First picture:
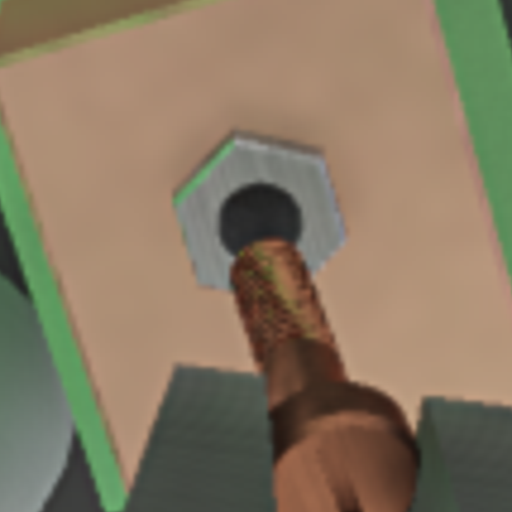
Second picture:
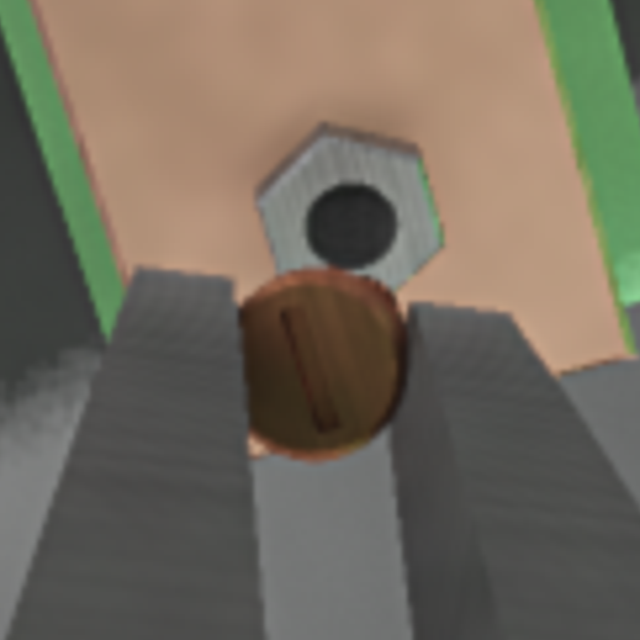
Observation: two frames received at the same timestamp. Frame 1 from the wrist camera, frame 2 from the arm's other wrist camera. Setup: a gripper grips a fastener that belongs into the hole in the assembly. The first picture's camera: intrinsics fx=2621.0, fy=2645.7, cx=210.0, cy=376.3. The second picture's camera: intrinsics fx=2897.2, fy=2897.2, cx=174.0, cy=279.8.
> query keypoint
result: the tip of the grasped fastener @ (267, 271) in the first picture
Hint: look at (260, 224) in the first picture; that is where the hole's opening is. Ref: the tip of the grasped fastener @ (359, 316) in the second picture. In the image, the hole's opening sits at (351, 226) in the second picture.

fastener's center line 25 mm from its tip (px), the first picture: (339, 481)
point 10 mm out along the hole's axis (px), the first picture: (262, 264)
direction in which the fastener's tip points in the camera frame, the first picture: [-0.18, -0.58, 0.79]
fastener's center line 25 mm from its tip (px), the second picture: (312, 367)
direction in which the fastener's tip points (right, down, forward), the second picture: [0.18, -0.11, 0.98]
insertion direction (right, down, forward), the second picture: [0.00, -0.37, 0.93]
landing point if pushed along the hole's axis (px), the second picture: (347, 239)
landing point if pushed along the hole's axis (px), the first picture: (262, 212)

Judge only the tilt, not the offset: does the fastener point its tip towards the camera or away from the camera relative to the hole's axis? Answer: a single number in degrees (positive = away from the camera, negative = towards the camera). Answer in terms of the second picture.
17

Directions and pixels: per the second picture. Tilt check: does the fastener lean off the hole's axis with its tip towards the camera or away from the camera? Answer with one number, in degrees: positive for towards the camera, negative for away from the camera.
-17
